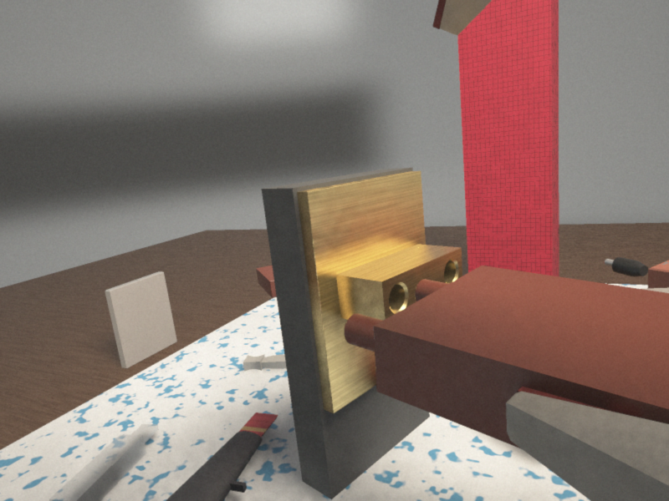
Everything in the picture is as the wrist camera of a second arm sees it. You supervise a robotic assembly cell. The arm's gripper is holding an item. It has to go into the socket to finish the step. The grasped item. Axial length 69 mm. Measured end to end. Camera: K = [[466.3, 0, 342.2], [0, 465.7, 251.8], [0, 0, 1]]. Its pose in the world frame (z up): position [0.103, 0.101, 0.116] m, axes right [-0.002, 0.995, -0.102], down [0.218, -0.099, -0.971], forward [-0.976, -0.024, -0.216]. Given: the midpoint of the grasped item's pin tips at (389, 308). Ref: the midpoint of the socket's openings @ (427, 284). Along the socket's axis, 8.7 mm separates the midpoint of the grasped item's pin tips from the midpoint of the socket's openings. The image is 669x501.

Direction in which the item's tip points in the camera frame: [-0.75, -0.12, 0.65]
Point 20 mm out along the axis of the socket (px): (485, 293)
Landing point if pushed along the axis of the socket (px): (364, 303)
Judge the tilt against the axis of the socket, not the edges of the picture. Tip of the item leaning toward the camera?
Yes
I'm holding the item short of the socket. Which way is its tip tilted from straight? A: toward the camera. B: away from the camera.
A
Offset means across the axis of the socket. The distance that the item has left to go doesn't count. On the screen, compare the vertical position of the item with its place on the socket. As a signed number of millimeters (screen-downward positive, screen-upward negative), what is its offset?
+8.6 mm
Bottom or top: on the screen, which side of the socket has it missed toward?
bottom
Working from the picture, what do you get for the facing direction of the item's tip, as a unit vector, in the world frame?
[-0.66, -0.75, 0.05]
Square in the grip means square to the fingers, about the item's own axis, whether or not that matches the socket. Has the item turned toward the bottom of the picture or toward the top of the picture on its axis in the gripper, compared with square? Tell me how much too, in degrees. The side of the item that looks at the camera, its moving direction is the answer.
0.1° up
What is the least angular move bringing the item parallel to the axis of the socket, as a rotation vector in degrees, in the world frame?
[2, -2, -2]
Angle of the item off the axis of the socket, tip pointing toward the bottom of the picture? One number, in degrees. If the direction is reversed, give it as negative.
-2.1
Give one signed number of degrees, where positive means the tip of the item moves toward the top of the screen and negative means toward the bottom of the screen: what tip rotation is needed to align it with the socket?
-2.1
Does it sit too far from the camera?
No.
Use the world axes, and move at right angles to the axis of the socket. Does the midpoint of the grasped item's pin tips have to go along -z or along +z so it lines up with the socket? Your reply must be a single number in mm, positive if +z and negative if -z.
-3.3
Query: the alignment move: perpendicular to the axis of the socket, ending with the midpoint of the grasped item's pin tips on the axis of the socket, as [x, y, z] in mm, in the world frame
[-21.9, 20.8, -3.3]
